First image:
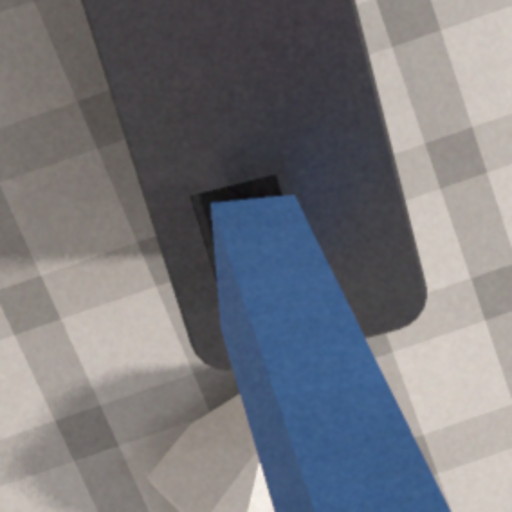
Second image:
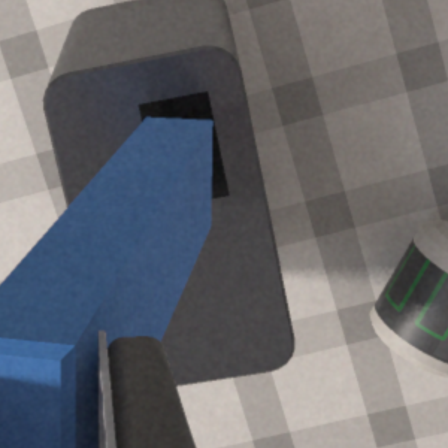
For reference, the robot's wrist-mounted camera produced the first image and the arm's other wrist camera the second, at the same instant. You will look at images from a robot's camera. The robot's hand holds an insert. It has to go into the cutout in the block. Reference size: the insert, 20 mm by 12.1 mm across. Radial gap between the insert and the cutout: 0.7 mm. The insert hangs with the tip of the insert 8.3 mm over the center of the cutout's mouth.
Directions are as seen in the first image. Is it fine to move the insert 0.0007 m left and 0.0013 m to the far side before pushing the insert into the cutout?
No. Swing the insert's rear end 10° left and 3° to the near side, pivoting on its tip. Roll it 12° counterclockwise, as seen from its rear end. Then make that move, and guide it straight in.
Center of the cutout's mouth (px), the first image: [251, 249]
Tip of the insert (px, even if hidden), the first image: [255, 259]
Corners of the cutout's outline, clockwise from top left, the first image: [189, 195], [276, 173], [312, 301], [228, 322]
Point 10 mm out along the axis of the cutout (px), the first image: [250, 270]
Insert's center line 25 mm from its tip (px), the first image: [283, 330]
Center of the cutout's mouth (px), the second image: [184, 150]
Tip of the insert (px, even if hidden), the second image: [179, 170]
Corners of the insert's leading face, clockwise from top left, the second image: [154, 122], [206, 125], [205, 218], [153, 214]
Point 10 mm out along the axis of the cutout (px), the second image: [184, 167]
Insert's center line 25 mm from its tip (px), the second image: [156, 208]
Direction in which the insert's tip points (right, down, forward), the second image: [0.26, -0.16, 0.95]
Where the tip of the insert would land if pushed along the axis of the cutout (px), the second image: [179, 156]
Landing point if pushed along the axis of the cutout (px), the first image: [257, 241]
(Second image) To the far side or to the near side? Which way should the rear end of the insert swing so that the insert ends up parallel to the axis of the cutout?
Far side
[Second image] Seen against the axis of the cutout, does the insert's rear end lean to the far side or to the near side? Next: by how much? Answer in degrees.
5° to the near side
